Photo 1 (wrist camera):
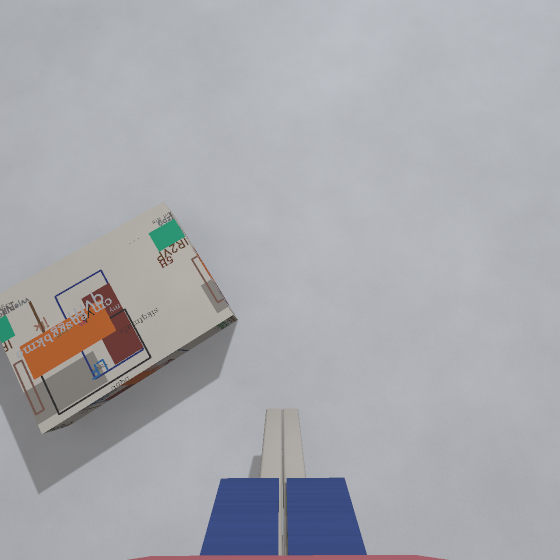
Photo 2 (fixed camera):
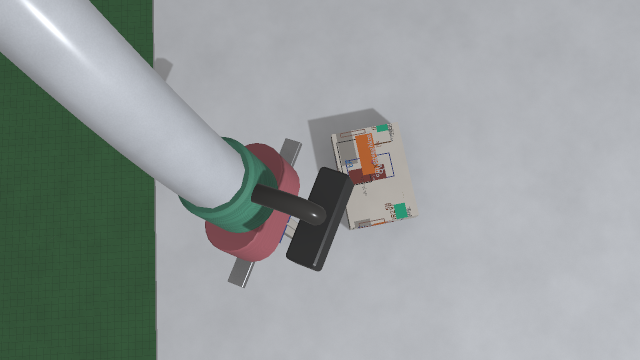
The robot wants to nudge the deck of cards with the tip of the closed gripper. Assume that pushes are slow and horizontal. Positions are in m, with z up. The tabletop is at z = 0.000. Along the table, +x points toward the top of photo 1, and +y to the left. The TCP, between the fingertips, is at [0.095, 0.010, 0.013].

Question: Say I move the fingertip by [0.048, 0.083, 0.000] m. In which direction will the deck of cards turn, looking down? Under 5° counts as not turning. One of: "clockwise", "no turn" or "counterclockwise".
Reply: no turn

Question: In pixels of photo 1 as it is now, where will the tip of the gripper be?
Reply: [109, 313]

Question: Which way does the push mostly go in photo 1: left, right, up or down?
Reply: left

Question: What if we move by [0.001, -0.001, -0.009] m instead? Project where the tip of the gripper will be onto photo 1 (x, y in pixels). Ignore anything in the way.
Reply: [284, 413]
